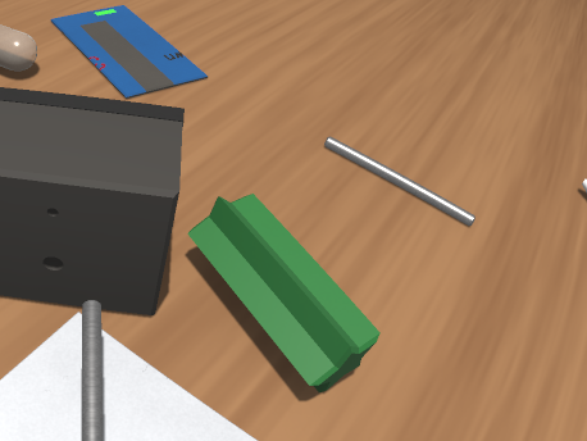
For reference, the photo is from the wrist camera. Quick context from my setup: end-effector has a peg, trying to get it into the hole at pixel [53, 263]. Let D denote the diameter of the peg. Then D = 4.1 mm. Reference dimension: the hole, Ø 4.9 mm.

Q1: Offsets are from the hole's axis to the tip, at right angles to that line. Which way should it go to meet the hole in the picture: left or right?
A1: Left
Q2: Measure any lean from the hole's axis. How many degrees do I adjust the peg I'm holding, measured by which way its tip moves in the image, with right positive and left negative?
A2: 7°
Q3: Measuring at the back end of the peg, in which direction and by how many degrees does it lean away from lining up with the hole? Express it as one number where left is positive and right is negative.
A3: -7°
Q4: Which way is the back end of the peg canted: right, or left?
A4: It's canted right.
